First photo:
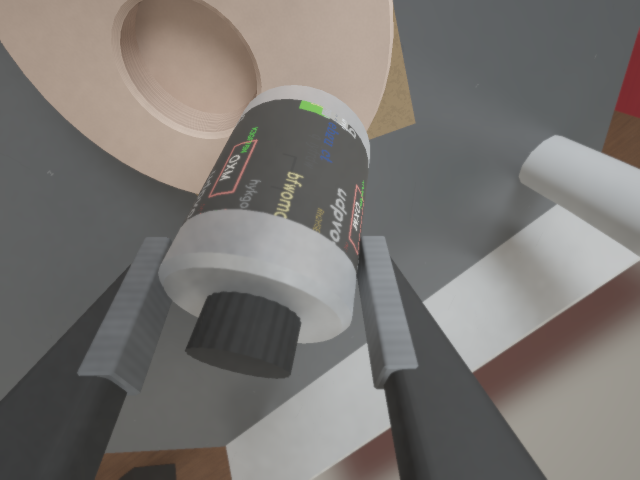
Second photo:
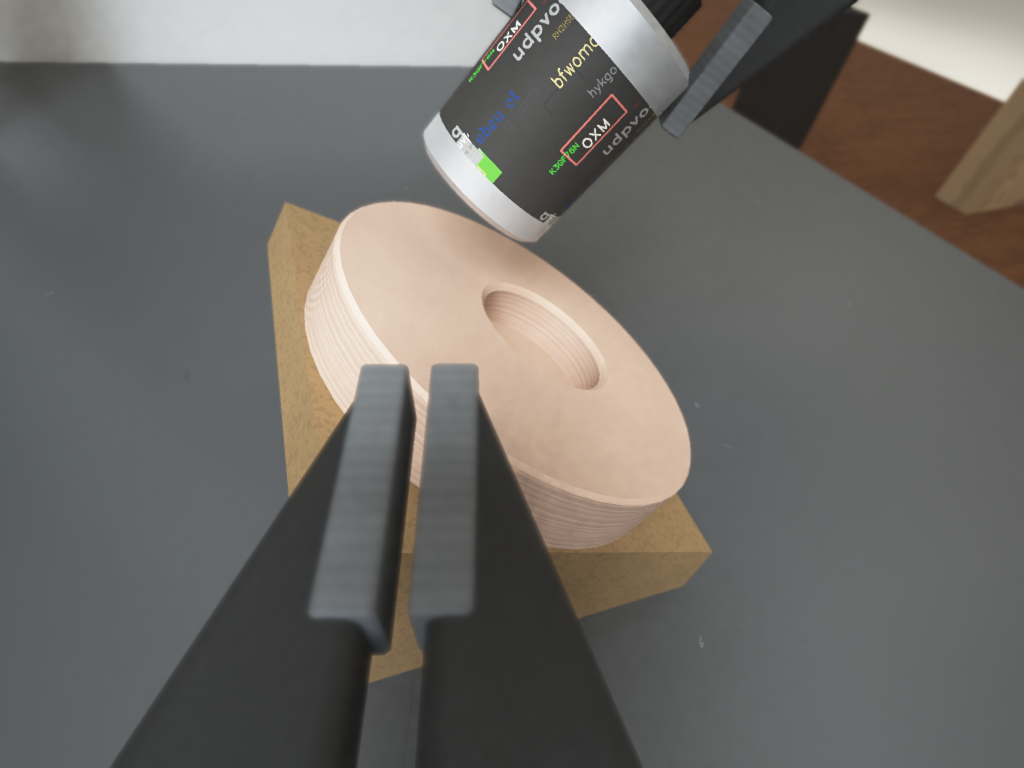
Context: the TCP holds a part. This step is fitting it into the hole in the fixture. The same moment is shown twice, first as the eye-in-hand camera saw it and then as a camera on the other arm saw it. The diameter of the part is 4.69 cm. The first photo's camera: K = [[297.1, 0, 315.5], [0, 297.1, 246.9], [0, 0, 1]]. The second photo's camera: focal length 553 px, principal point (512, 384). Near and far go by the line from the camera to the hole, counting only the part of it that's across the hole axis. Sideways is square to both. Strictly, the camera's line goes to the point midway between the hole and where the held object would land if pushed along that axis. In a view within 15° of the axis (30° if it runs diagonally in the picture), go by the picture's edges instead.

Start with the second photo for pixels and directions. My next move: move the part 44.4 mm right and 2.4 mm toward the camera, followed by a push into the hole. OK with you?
Not yet. Tilt the part's tail end 9 deg left and 3 deg toward the camera, pivoting on its leading end. Then make that move, and slide it straight in.
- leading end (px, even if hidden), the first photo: (304, 148)
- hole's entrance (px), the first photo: (191, 78)
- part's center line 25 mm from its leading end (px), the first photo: (288, 199)
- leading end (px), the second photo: (480, 190)
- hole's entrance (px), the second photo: (547, 333)
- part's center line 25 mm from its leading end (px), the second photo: (535, 126)
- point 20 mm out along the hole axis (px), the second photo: (583, 288)
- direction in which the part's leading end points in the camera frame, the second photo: [-0.68, 0.60, 0.43]
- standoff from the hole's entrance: 24.8 mm
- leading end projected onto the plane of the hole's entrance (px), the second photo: (441, 253)
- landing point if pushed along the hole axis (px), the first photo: (306, 109)
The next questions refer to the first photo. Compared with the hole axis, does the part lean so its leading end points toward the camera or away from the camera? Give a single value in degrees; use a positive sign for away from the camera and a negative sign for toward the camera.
-4
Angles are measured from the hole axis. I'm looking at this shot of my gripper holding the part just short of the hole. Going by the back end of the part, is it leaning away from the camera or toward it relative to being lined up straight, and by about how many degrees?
Away from the camera, 4°
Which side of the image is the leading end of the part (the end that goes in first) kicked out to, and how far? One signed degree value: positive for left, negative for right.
-8°
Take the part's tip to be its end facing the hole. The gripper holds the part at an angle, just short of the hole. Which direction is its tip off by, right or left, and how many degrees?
Right, 8 degrees
